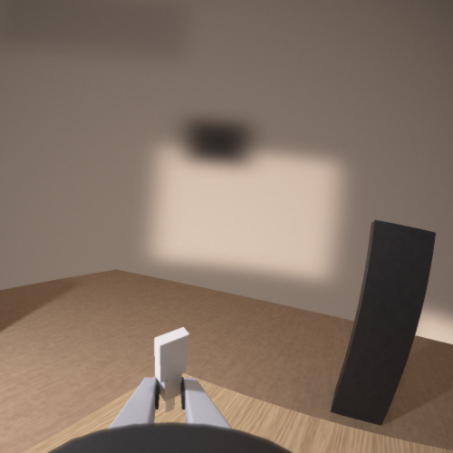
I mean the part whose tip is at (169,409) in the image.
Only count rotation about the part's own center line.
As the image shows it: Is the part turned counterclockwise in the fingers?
yes
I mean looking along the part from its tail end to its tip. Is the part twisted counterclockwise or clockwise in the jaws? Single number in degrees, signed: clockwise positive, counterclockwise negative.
-30
